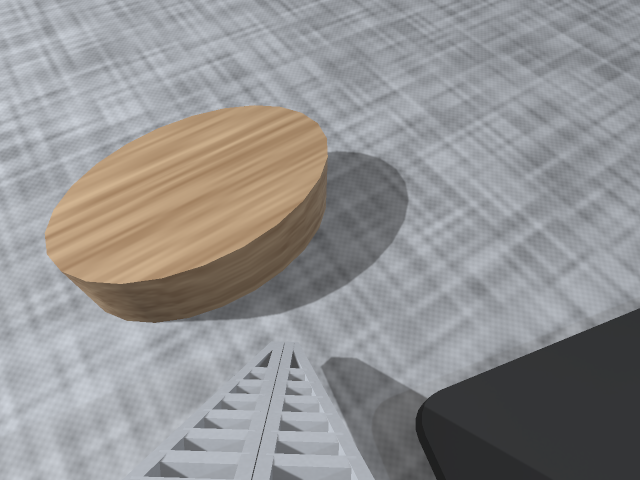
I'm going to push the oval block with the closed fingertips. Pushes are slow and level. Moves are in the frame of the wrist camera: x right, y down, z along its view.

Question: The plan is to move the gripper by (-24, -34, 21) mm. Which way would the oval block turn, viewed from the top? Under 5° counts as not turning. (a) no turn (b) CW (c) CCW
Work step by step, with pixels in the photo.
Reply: The push goes from (284, 348) to (220, 232).
In the photo, it goes mostly up.
The center of mass is at (207, 208).
The push's line passes through the center of mass.
Pushing up, through the center of mass, slides it with almost no turn.
Answer: a
